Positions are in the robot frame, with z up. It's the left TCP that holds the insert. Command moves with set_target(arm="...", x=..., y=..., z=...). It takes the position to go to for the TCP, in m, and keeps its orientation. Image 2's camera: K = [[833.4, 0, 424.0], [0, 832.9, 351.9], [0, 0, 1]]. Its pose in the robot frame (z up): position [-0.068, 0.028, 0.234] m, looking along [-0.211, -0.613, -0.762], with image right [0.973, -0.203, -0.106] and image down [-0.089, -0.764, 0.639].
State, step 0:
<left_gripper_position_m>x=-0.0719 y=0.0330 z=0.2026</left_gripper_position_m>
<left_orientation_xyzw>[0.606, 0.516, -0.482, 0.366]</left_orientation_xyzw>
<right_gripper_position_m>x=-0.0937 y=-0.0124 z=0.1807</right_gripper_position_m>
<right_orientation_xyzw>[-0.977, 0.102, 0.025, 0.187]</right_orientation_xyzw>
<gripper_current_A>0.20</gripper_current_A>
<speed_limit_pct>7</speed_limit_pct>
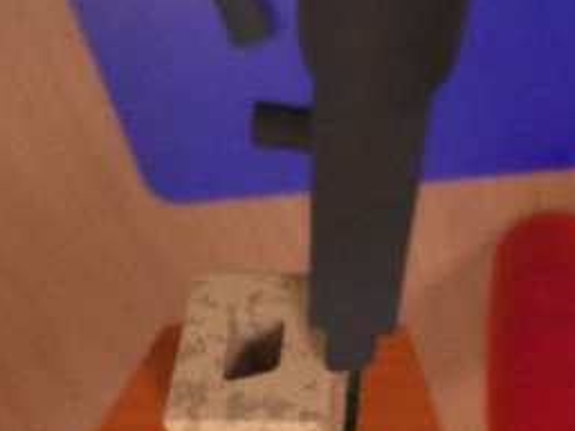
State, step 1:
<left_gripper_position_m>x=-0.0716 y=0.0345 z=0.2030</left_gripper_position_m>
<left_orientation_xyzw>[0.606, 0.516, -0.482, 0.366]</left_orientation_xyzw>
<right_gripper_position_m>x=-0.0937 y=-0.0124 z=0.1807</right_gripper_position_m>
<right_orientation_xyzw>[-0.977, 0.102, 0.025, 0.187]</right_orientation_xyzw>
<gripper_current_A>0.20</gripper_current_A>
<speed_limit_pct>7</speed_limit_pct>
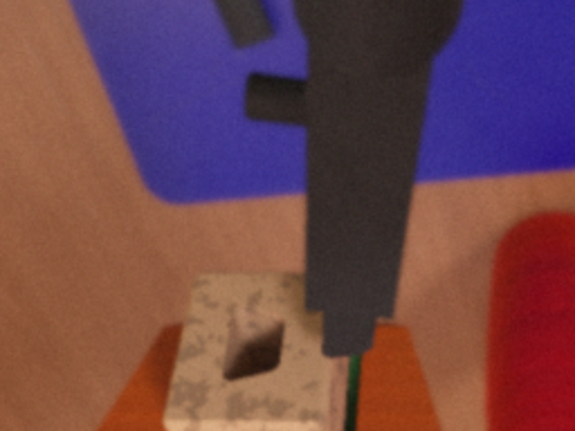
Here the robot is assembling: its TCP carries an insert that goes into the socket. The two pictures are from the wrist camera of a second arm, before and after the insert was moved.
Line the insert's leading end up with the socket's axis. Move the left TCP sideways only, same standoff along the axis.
set_target(arm="left", x=-0.0781, y=0.0359, z=0.2031)
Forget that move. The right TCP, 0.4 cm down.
set_target(arm="right", x=-0.0937, y=-0.0124, z=0.1767)
